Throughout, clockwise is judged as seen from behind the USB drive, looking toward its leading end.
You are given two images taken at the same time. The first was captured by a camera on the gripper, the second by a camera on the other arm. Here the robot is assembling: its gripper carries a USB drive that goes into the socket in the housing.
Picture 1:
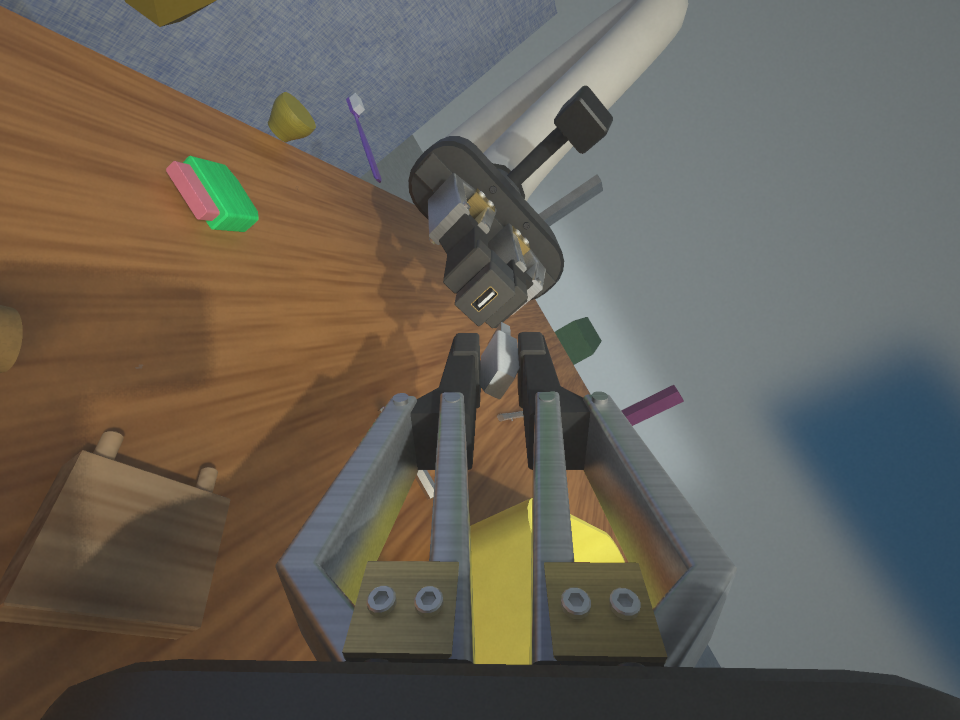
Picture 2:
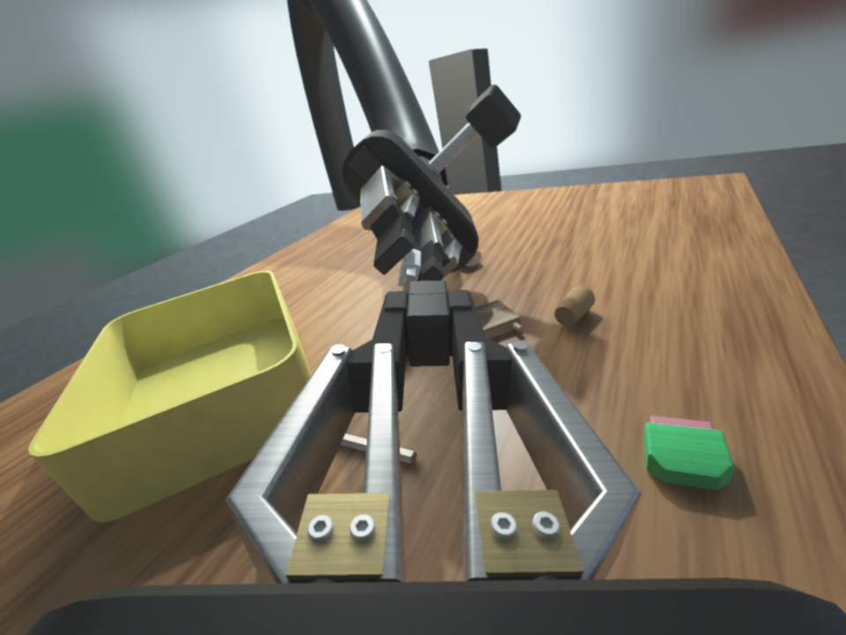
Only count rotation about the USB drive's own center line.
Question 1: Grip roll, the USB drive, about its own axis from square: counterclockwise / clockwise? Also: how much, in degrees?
clockwise, 30°
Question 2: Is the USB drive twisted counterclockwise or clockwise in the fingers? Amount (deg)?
clockwise, 30°
